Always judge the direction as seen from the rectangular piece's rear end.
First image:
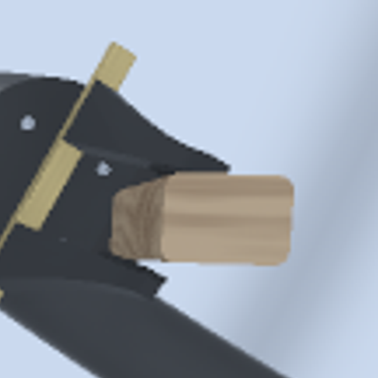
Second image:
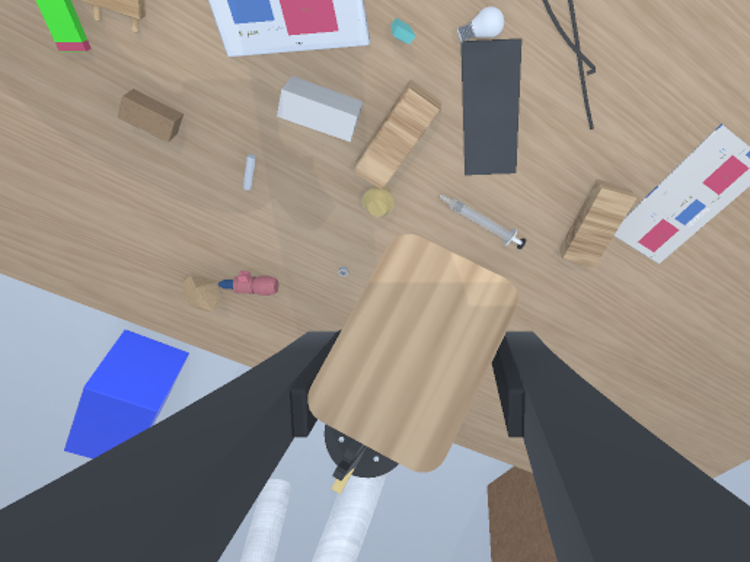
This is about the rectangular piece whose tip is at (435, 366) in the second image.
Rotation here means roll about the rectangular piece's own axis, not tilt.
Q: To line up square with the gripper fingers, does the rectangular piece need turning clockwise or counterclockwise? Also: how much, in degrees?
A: counterclockwise, 26.8°
